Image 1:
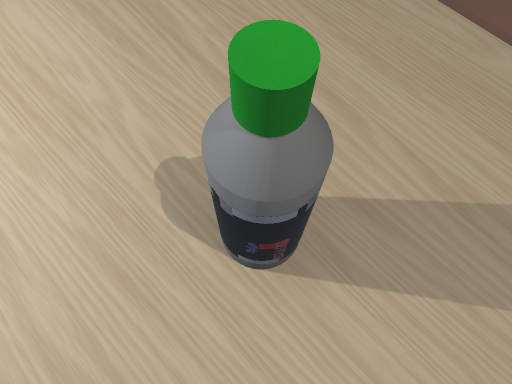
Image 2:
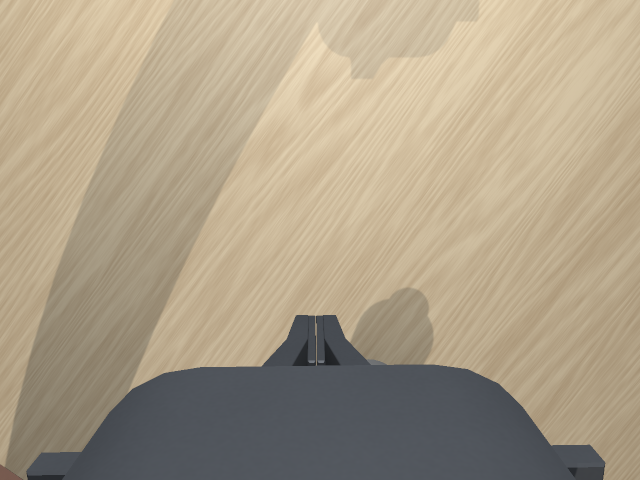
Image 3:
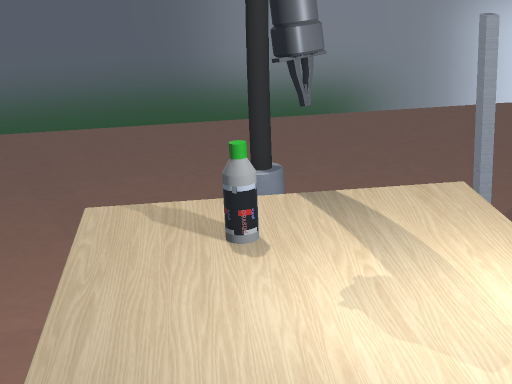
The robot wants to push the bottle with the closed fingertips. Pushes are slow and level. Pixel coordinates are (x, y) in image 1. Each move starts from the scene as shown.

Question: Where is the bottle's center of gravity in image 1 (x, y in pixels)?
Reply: (263, 187)

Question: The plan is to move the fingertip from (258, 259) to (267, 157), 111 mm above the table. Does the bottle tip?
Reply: Yes

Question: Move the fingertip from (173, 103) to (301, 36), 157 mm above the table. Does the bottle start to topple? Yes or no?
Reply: Yes
